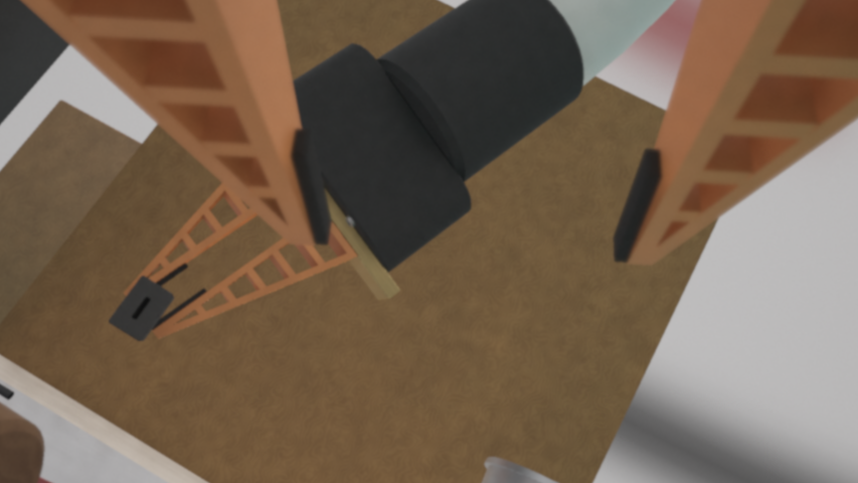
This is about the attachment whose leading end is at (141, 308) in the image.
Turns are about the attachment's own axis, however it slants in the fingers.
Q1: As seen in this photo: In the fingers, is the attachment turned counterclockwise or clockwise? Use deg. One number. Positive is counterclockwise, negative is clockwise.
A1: 20
